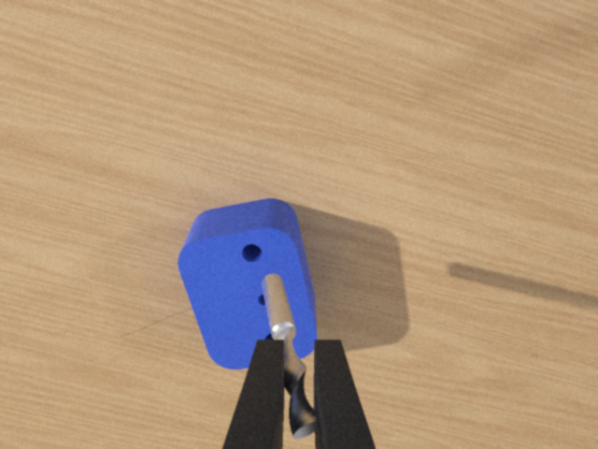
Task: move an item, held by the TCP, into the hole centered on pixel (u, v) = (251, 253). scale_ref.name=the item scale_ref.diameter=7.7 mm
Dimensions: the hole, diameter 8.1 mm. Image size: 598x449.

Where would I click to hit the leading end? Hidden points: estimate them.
(272, 282)
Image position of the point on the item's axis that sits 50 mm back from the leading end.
(294, 375)
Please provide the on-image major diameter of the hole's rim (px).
20 px
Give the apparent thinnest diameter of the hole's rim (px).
18 px
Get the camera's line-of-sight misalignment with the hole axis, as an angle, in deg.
29 degrees
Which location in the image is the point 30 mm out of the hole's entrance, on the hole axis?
(244, 295)
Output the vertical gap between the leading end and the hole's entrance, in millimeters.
21.3 mm
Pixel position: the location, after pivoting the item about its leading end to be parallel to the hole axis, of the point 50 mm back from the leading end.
(263, 380)
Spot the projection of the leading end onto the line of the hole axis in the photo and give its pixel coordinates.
(247, 281)
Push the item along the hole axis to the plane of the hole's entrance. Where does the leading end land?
(274, 253)
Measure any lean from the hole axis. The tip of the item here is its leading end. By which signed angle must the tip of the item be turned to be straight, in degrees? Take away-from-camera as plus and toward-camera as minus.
-2°
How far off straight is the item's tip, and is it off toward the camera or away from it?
2°, away from the camera
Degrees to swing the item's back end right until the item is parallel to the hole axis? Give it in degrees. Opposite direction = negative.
-9
